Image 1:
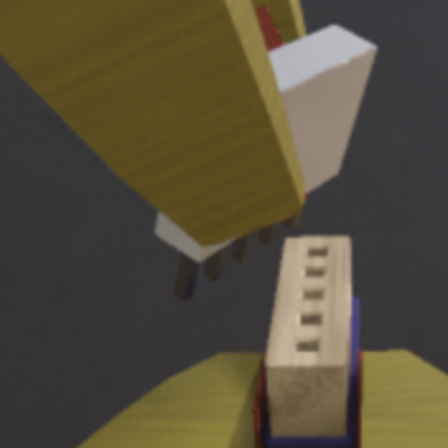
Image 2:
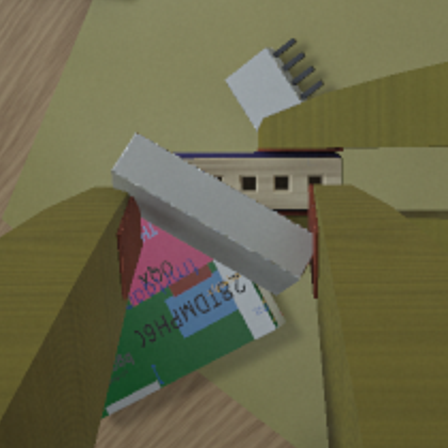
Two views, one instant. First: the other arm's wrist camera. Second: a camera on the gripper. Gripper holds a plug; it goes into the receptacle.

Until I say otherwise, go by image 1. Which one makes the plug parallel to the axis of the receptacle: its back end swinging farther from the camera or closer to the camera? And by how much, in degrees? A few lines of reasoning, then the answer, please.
If it were straight, the plug would be seen about 63° from end-on
It's seen about 52° from end-on
Its back end leans 63 - 52 = 11° closer to the camera, so its leading end points farther from the camera
Answer: 11° farther
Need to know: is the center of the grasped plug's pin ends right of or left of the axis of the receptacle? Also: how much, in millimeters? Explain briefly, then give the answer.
Leading end at x=240, y=257, receptacle at x=312, y=293
Gap along the axis ≈ 1.4 mm
Pushed straight in, it lands at x=240, y=263
Its miss has a component of 69.2 px left
Scale that way ≈ 5.71 px/mm
Offset = 69.2 / 5.71 = 12.1 mm
Answer: 12.1 mm left
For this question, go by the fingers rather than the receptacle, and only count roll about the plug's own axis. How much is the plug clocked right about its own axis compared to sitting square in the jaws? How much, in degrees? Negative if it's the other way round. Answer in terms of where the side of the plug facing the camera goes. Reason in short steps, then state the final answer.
Across its leading end, its midline runs from x=234, y=253 to x=245, y=260
Square in the fingers, that would run from x=233, y=255 to x=246, y=258
So it's rolled about 29° left
Answer: -29
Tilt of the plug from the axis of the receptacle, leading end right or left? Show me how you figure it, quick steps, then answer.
Leading end at x=240, y=257
30 mm back along its center line: x=275, y=114
If it were straight, that would be at x=225, y=95
The difference has a component of 49.1 px right
At about 6.18 px/mm, that's 49.1 / 6.18 = 7.9 mm
Its back end leans asin(7.9 / 30) = 15° that way, so its leading end points left
Answer: left
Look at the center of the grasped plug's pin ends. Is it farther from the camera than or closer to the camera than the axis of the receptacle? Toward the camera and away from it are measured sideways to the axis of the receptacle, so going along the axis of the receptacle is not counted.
farther
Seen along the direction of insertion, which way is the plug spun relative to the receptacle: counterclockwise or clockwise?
It's spun clockwise.
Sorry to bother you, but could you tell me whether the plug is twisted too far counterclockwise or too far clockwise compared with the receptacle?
Clockwise
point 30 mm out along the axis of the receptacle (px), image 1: x=304, y=125
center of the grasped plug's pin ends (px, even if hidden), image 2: x=200, y=241
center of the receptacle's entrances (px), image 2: x=248, y=183
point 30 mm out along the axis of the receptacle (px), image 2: x=244, y=189
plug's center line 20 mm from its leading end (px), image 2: x=208, y=224
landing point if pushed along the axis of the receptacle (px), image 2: x=201, y=240
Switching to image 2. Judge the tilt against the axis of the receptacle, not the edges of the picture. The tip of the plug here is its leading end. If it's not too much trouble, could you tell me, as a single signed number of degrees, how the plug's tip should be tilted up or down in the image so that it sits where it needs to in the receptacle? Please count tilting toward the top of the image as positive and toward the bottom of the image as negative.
+17°
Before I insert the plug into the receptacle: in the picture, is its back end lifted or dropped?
Lifted
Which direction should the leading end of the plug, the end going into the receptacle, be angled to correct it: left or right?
right
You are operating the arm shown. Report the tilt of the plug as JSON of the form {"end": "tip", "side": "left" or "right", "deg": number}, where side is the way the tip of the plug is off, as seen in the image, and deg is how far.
{"end": "tip", "side": "left", "deg": 10}
